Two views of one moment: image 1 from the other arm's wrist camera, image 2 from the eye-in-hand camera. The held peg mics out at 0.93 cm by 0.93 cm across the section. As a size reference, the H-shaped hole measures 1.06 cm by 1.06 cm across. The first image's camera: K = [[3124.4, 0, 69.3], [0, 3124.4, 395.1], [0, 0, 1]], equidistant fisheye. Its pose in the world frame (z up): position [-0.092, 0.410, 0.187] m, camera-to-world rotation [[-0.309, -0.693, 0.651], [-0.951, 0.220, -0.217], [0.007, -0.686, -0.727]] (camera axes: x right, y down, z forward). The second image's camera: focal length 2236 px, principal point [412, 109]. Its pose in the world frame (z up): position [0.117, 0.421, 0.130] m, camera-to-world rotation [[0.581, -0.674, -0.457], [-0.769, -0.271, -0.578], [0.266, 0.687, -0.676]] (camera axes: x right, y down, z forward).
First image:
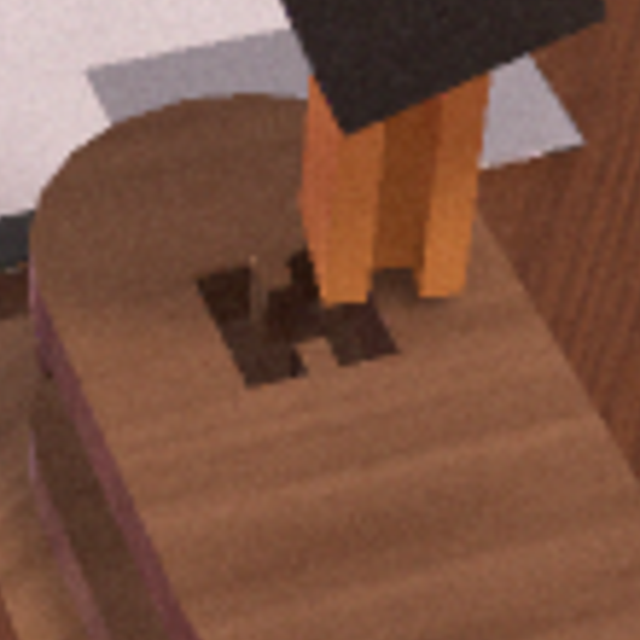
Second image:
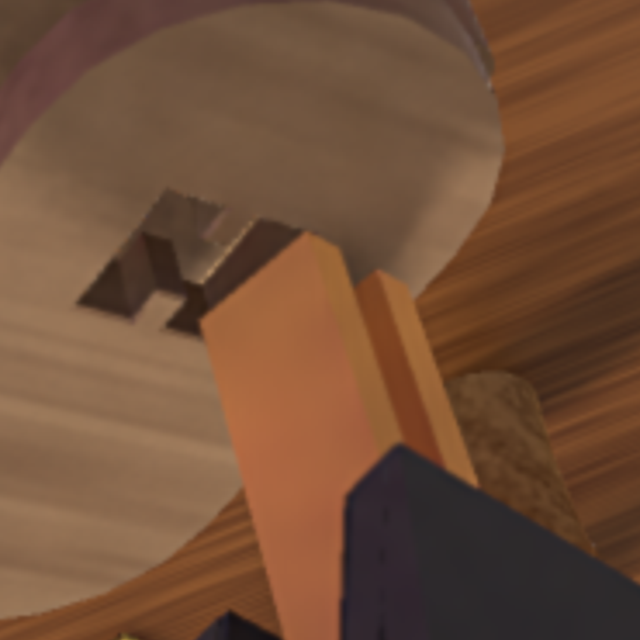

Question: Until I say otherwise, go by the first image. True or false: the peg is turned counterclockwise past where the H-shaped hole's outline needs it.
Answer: False
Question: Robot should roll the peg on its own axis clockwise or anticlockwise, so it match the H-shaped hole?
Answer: anticlockwise
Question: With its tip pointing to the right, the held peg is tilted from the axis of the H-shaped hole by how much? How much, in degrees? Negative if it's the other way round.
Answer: 0
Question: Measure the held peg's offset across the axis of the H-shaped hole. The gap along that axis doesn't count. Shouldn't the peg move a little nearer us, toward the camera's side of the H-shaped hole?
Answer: Yes
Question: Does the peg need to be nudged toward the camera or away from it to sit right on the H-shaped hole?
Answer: Toward it
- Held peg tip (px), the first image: [379, 253]
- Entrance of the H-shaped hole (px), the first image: [296, 312]
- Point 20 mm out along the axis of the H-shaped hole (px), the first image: [314, 82]
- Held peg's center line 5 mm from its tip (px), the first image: [385, 198]
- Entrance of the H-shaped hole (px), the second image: [194, 271]
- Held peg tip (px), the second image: [303, 299]
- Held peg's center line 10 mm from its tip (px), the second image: [343, 426]
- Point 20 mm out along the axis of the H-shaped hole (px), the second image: [267, 540]
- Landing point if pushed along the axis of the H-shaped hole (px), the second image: [296, 276]
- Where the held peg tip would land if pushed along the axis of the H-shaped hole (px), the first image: [377, 273]
